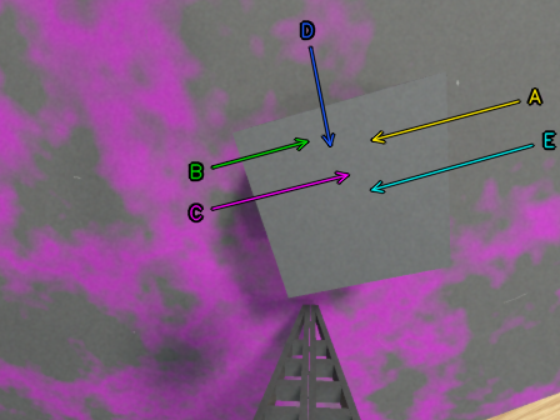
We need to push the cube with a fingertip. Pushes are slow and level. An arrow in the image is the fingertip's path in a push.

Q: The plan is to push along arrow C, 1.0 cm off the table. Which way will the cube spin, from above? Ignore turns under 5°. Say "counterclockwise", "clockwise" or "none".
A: none

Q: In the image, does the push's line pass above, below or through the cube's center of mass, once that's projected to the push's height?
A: Through it

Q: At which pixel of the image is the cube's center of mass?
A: (344, 184)

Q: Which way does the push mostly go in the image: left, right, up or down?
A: right

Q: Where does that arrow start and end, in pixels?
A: From (212, 208) to (347, 175)
